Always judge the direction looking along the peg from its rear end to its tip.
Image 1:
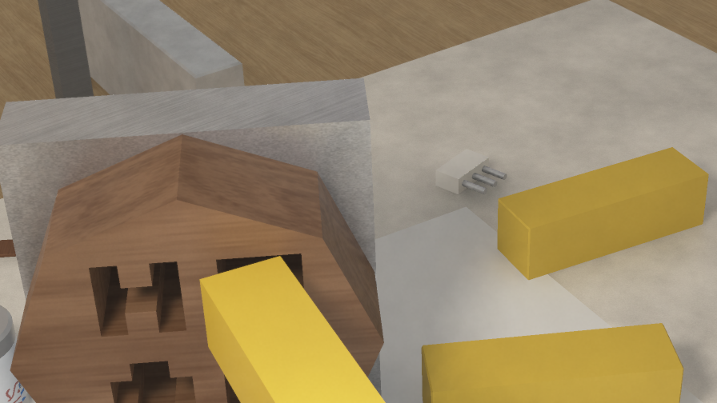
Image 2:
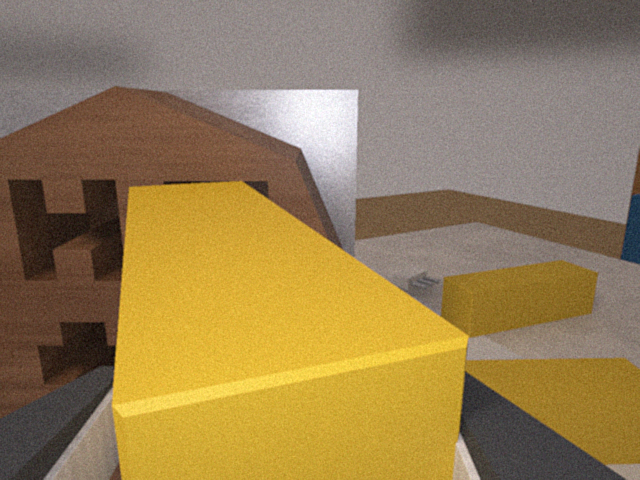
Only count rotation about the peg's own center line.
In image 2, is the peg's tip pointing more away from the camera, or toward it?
away
